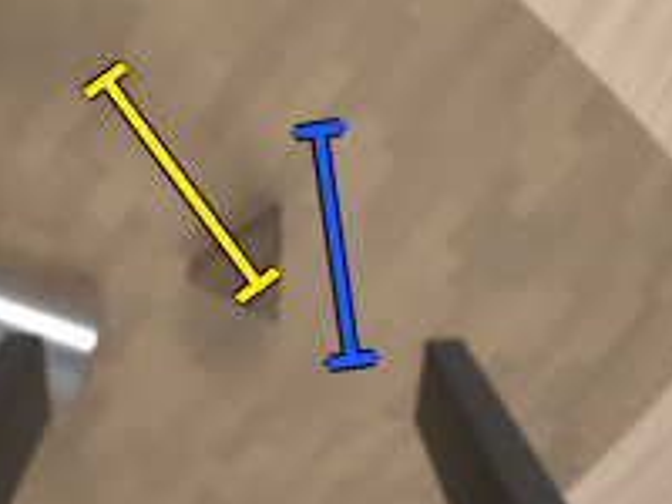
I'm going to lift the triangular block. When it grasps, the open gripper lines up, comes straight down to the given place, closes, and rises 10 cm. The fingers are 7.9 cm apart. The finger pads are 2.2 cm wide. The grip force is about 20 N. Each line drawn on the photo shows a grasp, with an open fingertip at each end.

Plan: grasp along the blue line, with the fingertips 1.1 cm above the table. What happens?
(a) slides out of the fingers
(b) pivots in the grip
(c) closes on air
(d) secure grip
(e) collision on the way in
c
